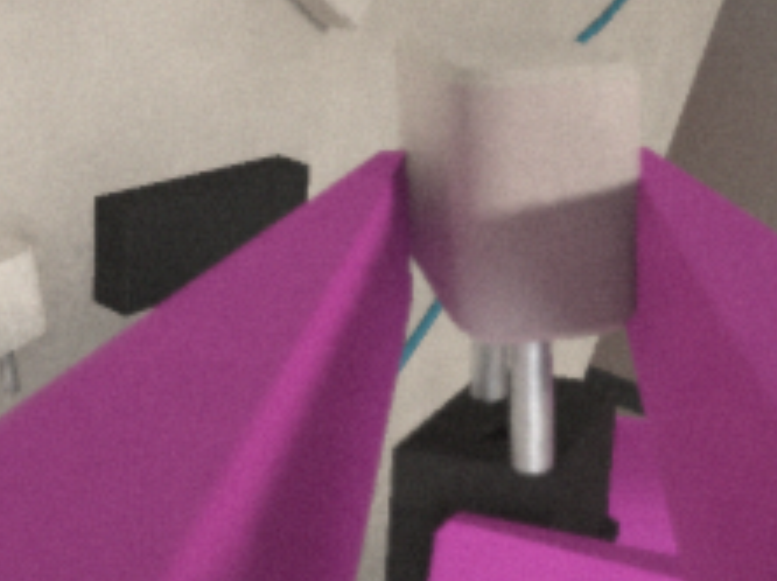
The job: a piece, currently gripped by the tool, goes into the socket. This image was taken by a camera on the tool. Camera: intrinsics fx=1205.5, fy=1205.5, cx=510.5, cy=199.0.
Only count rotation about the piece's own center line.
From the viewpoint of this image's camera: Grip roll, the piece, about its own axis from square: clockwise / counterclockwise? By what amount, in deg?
Counterclockwise, 14 deg

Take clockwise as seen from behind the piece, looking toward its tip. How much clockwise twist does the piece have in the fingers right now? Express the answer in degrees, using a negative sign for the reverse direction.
-14

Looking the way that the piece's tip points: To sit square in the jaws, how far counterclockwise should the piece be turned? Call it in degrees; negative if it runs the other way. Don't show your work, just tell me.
-14

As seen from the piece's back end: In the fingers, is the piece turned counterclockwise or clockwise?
Counterclockwise

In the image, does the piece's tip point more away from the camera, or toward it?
Away
